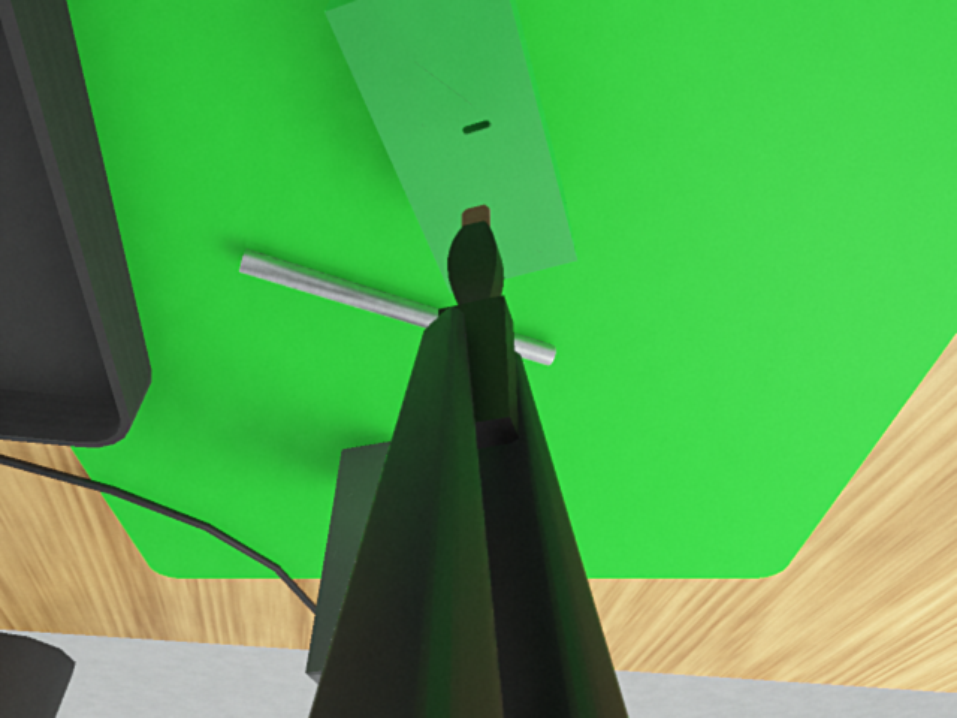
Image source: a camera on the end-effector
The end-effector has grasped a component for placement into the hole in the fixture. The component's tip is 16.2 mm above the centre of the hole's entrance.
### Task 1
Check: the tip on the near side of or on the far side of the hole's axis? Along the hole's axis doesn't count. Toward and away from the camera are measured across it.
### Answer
Far side
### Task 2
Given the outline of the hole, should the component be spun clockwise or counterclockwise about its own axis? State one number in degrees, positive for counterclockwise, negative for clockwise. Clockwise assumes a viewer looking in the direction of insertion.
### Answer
2
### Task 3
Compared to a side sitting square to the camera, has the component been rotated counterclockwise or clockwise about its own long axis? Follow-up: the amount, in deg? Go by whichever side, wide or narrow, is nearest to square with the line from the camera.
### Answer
Counterclockwise, 16°
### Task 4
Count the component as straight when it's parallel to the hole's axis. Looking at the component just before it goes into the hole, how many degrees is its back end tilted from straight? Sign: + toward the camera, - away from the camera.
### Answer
-3°
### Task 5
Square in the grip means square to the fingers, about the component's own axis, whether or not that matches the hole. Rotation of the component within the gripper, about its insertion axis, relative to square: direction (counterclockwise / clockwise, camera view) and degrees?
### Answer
clockwise, 30°
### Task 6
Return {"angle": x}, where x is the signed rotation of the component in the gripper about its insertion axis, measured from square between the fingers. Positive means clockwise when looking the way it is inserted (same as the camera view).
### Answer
{"angle": 30}
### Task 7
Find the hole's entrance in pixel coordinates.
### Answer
(476, 127)
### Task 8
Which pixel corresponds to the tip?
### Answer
(475, 208)
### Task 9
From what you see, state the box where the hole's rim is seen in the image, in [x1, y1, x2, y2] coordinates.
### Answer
[462, 120, 490, 134]
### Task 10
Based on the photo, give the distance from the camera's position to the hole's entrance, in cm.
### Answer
12.2 cm
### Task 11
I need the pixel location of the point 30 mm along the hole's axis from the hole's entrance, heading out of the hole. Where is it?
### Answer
(478, 226)
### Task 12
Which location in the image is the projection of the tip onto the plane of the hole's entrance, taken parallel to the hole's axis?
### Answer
(474, 159)
